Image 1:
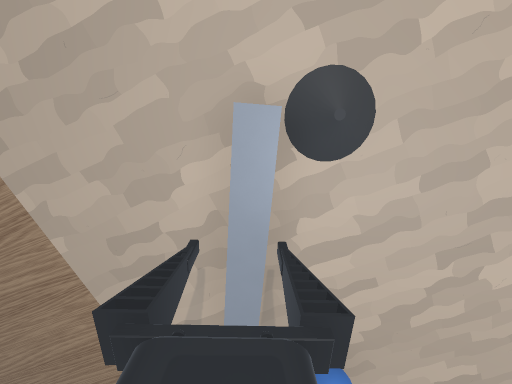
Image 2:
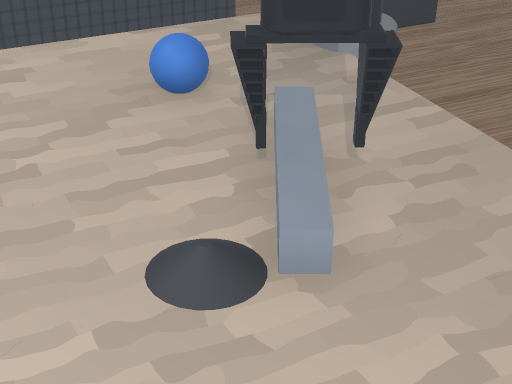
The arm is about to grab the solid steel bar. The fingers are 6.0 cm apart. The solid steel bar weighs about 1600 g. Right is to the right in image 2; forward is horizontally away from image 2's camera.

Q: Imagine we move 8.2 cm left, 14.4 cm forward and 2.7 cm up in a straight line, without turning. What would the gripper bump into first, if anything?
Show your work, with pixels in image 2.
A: Path of the gripper's tip: (309, 144) to (201, 35)
Height above the table: 3.4 cm to 6.1 cm
Nothing is in the way.
Answer: Nothing
